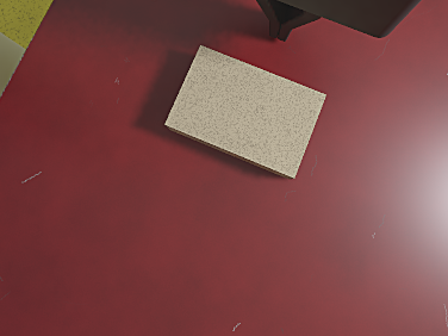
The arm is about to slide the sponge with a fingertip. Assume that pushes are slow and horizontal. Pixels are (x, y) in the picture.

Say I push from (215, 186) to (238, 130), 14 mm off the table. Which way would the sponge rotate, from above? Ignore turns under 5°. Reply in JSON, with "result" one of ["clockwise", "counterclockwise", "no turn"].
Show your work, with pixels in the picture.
In the picture, it goes mostly up.
The center of mass is at (245, 113).
The push's line passes through the center of mass.
Pushing up, through the center of mass, slides it with almost no turn.
Answer: {"result": "no turn"}
